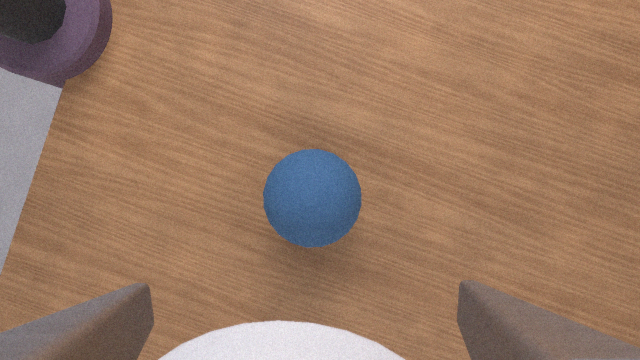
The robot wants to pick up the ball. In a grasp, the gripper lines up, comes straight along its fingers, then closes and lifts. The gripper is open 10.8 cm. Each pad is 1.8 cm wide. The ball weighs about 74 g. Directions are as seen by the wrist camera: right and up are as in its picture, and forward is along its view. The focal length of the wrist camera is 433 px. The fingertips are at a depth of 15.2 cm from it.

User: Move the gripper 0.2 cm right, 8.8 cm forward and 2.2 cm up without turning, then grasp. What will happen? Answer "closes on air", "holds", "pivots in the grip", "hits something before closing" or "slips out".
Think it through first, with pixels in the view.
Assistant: Open fingertips: [216, 219] and [410, 217]
Their height above the table: 6.4 cm
Way in: clear.
Between the pads: nothing. They close 0.4 cm short of it.
Answer: closes on air
